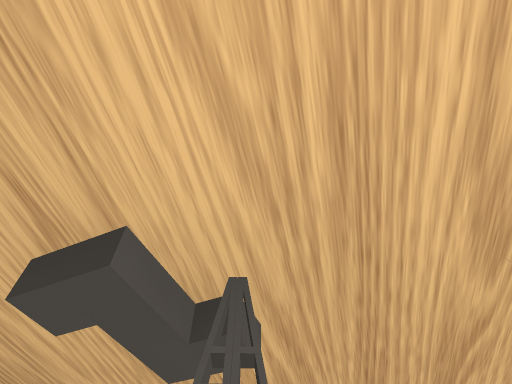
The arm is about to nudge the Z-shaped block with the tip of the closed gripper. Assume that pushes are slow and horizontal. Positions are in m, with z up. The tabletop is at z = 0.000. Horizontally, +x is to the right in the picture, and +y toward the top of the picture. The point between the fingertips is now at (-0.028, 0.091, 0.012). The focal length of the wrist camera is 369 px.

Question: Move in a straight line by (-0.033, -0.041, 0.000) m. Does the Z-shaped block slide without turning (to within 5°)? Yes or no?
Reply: No

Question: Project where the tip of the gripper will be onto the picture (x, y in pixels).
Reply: (162, 343)

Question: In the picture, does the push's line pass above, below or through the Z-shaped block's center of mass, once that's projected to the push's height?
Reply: Below it

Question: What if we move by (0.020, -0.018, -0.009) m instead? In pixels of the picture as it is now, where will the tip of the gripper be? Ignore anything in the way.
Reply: (292, 292)

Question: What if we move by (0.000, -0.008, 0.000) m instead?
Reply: (238, 294)
